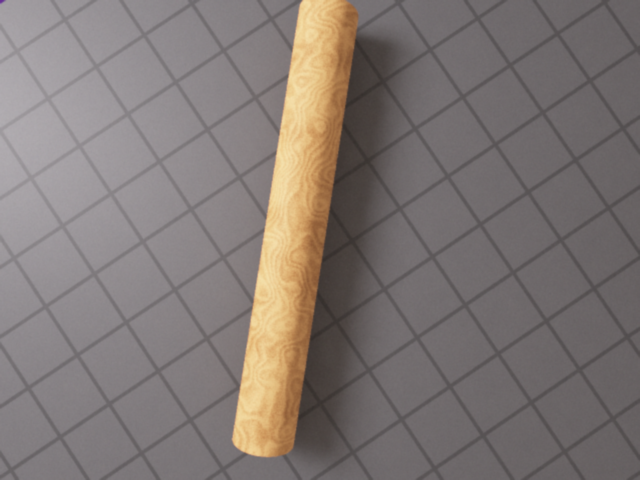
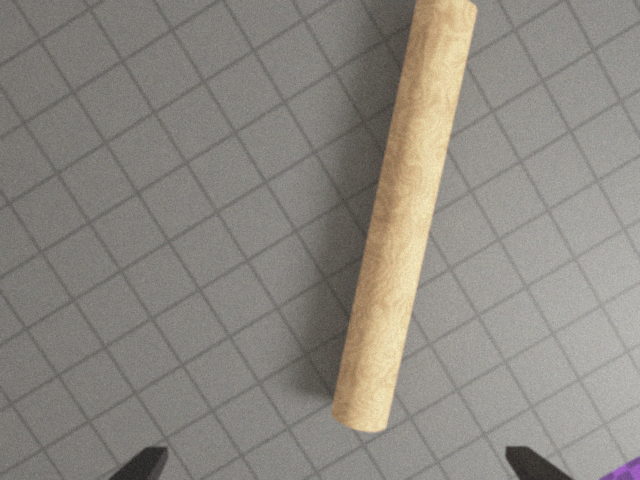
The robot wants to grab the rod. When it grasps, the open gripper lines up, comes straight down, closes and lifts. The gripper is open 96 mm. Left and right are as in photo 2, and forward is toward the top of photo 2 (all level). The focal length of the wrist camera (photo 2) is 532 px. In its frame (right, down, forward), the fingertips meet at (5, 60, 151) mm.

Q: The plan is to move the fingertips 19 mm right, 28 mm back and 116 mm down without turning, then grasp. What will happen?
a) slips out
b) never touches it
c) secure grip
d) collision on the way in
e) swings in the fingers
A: a

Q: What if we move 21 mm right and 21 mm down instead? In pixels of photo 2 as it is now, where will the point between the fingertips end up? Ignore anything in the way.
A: (397, 419)

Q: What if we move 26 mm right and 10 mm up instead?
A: (437, 470)

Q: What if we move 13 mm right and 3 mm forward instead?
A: (381, 442)
